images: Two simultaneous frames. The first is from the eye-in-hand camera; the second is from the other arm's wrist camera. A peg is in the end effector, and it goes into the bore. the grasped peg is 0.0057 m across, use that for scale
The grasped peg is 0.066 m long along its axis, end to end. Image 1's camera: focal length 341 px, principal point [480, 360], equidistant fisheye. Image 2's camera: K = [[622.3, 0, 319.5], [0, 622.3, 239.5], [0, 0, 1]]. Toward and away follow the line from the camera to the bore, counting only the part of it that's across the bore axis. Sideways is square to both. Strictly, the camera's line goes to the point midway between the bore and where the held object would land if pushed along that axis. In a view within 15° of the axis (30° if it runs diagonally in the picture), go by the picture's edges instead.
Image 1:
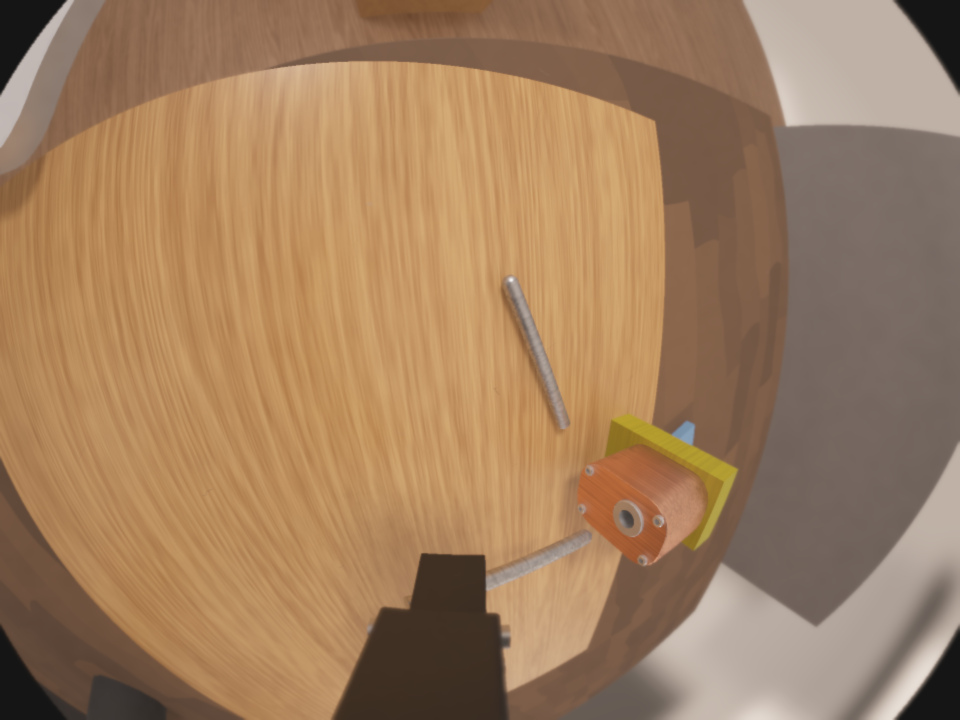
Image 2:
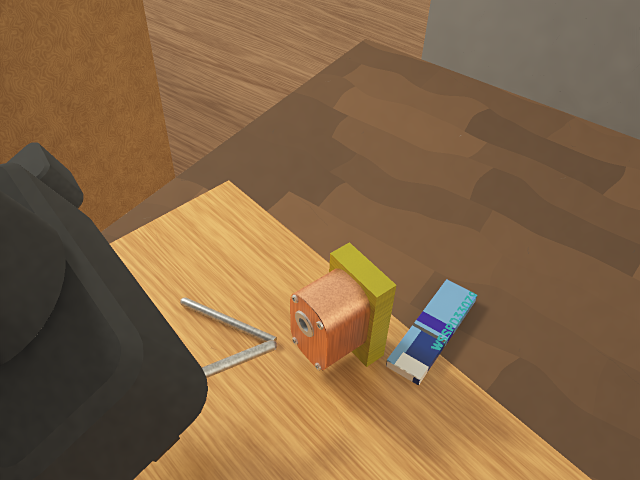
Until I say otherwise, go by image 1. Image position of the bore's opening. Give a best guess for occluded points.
[626, 519]

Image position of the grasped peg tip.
[589, 534]

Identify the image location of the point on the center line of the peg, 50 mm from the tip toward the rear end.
[462, 589]

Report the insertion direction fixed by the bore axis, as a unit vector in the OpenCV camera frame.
[0.90, -0.12, 0.41]

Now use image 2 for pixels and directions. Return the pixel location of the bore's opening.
[303, 324]

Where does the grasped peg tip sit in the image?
[276, 343]

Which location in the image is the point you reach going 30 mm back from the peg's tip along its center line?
[222, 365]

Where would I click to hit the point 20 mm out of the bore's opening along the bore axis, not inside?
[271, 344]

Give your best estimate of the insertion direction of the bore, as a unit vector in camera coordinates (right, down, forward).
[0.79, -0.43, 0.44]

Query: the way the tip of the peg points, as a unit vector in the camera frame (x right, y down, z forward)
[0.85, -0.28, 0.44]

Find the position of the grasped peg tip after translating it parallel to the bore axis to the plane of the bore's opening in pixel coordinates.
[303, 327]

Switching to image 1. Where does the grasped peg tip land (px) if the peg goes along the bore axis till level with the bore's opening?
[622, 516]

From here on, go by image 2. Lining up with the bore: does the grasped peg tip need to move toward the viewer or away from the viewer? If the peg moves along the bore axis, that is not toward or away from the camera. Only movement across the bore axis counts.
Toward

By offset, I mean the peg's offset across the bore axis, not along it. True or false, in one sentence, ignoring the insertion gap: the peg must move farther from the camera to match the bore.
False, it must not move farther from the camera.

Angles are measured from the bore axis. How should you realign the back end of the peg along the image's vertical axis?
Tilt it down

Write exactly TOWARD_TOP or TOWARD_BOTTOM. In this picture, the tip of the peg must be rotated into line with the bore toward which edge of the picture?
TOWARD_TOP

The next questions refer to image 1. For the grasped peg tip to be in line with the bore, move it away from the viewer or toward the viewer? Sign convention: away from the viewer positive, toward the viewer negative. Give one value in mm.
-1.1

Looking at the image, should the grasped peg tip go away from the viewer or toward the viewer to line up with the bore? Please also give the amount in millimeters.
Toward, 1.1 mm

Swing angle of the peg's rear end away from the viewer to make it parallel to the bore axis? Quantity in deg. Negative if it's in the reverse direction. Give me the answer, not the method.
9
